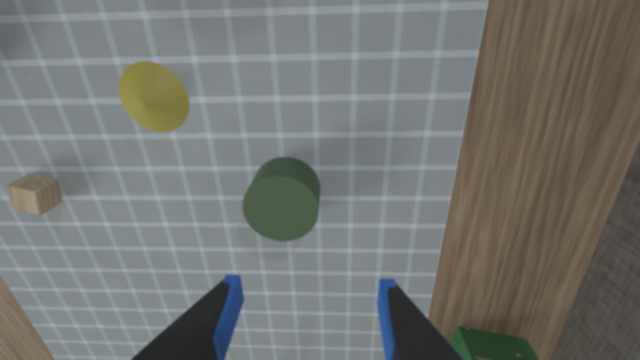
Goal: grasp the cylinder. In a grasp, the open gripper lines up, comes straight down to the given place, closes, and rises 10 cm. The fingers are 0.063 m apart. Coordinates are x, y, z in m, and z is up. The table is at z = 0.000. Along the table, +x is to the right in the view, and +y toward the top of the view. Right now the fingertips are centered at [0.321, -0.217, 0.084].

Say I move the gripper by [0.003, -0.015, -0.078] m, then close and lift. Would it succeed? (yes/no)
no
